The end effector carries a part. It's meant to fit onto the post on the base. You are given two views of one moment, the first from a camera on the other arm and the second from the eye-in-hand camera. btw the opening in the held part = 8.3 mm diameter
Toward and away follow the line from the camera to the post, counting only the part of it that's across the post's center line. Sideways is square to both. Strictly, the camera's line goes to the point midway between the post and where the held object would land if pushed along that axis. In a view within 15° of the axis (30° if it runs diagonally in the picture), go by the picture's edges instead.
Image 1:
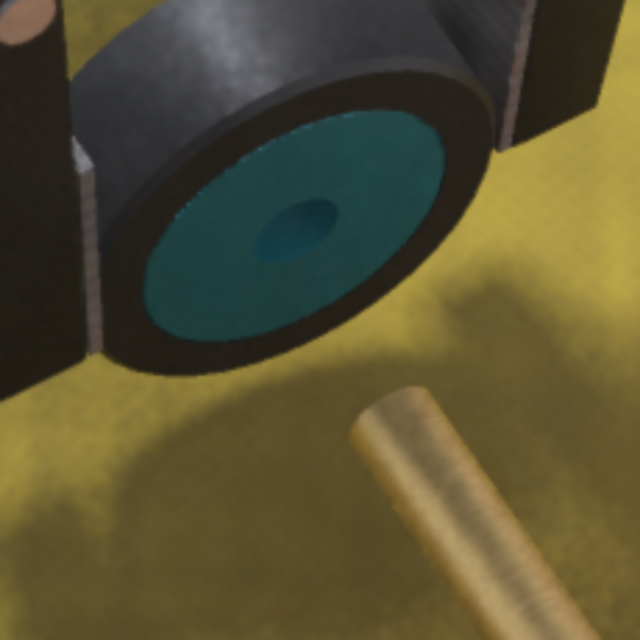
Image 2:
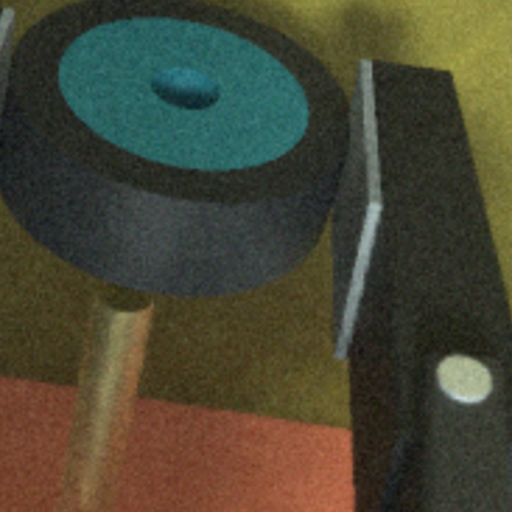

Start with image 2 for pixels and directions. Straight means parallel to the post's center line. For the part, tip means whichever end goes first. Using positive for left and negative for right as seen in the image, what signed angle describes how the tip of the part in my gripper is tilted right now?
2°
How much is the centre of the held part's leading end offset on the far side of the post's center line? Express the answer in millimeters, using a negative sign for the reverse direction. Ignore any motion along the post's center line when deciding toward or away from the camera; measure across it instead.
-1.6
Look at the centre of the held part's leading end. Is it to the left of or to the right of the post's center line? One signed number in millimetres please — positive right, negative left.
2.0
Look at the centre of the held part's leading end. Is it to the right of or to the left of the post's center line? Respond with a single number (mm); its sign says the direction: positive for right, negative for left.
2.0
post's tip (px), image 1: (388,417)
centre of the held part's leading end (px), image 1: (296,231)
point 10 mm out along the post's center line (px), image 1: (328,328)
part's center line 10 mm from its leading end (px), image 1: (244,148)
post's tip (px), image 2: (125,290)
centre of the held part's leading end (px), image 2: (162,180)
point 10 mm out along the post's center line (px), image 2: (137,228)
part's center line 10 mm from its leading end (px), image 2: (179,113)
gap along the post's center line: 19.2 mm
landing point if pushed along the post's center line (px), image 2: (139,302)
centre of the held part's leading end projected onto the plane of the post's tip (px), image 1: (410,397)
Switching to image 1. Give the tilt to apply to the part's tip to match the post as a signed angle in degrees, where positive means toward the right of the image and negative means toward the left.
+2°
